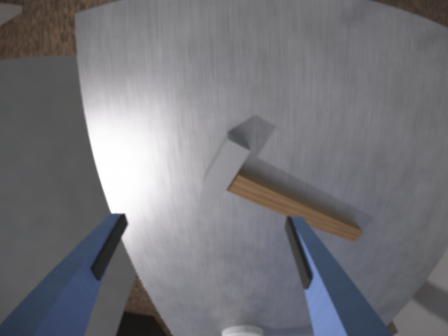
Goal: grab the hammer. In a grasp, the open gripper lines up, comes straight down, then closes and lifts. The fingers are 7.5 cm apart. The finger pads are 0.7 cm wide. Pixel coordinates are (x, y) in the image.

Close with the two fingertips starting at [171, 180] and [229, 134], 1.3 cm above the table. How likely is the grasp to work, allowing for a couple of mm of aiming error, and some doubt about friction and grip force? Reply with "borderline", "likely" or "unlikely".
unlikely
